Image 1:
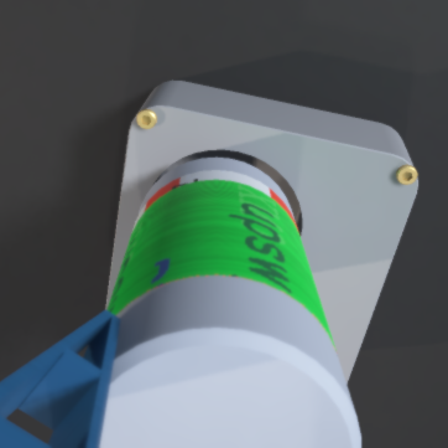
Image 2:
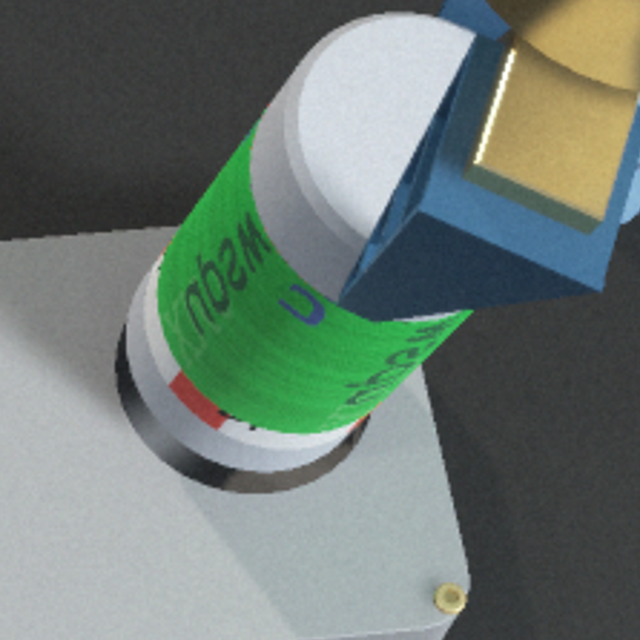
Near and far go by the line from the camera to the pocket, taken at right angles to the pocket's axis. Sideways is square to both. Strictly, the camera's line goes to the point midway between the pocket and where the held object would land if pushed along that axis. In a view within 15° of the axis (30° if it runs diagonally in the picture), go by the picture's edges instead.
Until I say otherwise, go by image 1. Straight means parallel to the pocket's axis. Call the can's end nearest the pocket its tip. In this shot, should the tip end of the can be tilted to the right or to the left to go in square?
It should be tilted to the right.
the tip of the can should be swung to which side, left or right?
right
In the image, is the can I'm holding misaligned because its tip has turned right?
No
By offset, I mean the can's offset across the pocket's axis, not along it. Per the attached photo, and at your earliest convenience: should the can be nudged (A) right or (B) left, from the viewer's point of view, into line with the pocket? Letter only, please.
A
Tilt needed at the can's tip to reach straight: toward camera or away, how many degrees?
Toward, 8.5°
